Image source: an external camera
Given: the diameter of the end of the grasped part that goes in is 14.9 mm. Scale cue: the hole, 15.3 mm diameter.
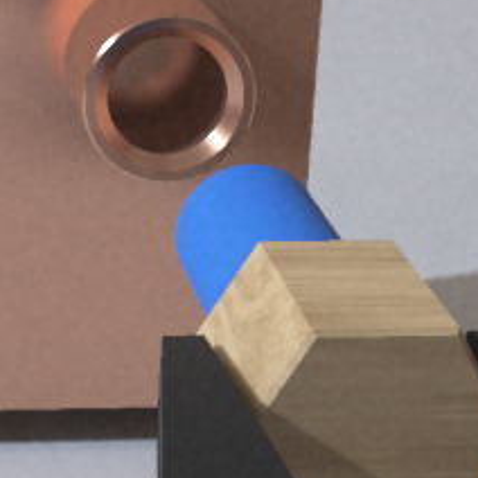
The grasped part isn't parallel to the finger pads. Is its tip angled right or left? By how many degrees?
0°

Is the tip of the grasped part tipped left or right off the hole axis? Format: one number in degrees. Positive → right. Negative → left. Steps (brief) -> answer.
Tip at (247,232)
30 mm back along its center line: (329,371)
If it were straight, that would be at (327,361)
The difference has a component of 1.8 px right
At about 11.38 px/mm, that's 1.8 / 11.38 = 0.2 mm
Its rear end leans asin(0.2 / 30) = 0° that way
=> 0

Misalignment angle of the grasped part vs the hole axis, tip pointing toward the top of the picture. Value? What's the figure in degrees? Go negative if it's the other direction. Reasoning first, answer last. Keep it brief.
Tip at (247,232)
30 mm back along its center line: (329,371)
If it were straight, that would be at (327,361)
The difference has a component of 10.0 px toward the bottom of the picture
At about 10.78 px/mm, that's 10.0 / 10.78 = 0.9 mm
Its rear end leans asin(0.9 / 30) = 2° that way, so its tip points toward the top of the picture
=> +2

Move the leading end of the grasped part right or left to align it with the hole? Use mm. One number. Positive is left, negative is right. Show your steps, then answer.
Tip at (247,232), hole at (170,100)
Gap along the axis ≈ 40.3 mm
Pushed straight in, it lands at (173,113)
Its miss has a component of 3.0 px right
Scale that way ≈ 7.95 px/mm
Offset = 3.0 / 7.95 = 0.4 mm
=> +0.4
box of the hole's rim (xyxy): [109, 41, 230, 158]
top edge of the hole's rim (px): (171,40)
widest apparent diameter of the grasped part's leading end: 146 px
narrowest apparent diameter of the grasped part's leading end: 131 px
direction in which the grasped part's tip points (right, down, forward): [-0.14, -0.26, 0.96]
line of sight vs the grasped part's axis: 27°
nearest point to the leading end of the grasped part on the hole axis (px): (244,217)
